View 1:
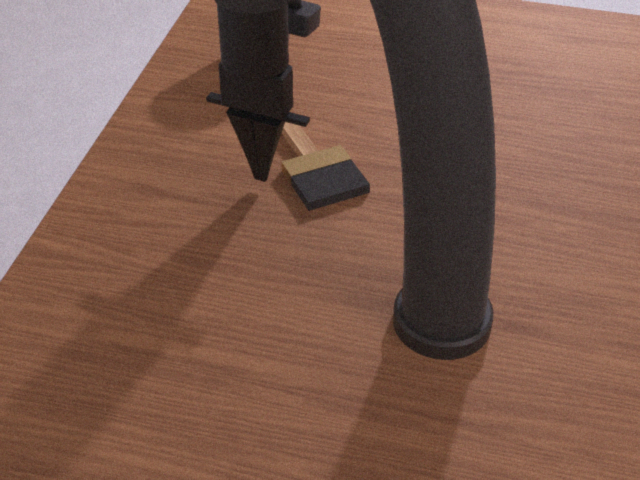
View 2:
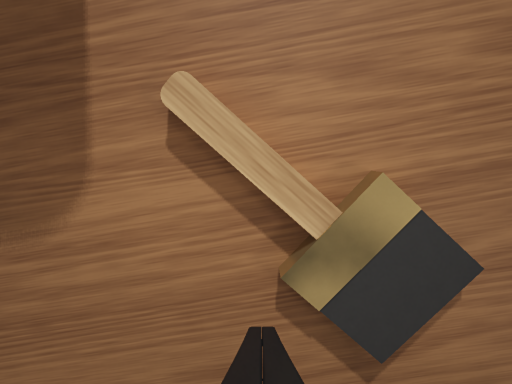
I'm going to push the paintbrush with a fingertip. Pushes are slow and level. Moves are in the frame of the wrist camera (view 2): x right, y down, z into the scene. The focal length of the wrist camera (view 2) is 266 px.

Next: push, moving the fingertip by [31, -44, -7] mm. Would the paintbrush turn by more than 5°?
No.
